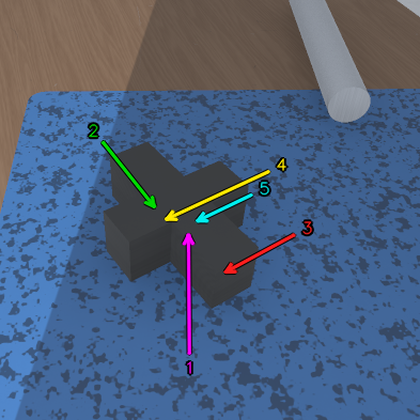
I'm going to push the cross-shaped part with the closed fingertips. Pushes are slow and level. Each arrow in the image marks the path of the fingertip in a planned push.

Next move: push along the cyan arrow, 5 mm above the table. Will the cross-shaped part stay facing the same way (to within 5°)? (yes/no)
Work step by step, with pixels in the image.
The push goes from (251, 195) to (197, 220).
In the image, it goes mostly left.
The center of mass is at (177, 218). Projected to the push's height, it's at (176, 231).
The push's line passes through the center of mass.
Pushing left, through the center of mass, slides it with almost no turn.
Answer: yes
